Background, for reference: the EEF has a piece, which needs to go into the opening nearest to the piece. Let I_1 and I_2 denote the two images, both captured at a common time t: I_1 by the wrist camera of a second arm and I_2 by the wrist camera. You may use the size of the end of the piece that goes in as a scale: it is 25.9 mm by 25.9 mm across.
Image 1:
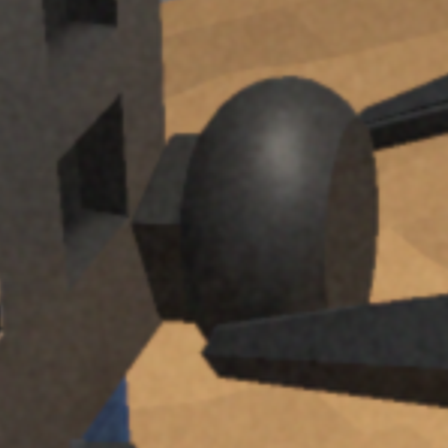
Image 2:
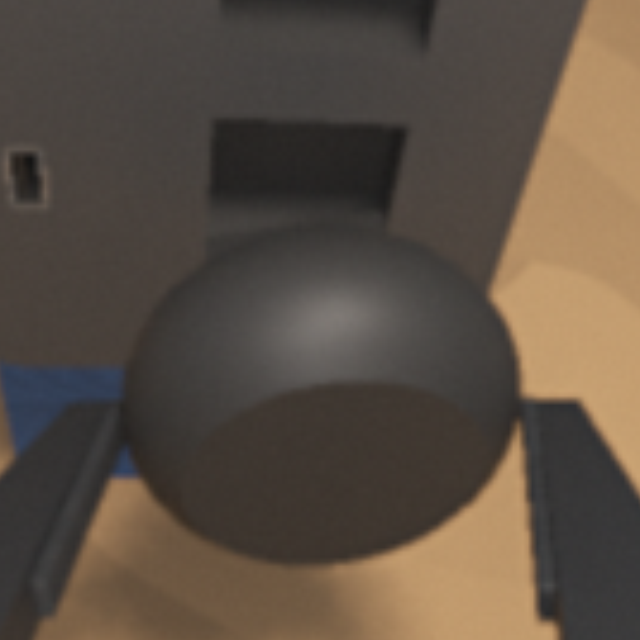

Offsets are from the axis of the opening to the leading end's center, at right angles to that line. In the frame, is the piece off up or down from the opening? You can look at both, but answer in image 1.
down

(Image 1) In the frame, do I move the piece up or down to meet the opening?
up

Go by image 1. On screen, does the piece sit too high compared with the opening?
No

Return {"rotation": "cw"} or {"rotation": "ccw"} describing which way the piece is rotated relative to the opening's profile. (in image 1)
{"rotation": "ccw"}

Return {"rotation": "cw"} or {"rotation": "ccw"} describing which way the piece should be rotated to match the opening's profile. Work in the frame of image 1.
{"rotation": "cw"}

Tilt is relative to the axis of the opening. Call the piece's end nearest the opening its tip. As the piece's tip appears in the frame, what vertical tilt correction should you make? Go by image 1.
Tip tilted up

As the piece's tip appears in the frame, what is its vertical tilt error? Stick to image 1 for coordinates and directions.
Tip tilted down

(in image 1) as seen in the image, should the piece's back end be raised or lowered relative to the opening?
it should be lowered.

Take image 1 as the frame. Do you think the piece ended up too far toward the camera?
No

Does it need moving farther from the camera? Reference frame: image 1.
No.

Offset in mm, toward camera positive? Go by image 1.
-3.0 mm
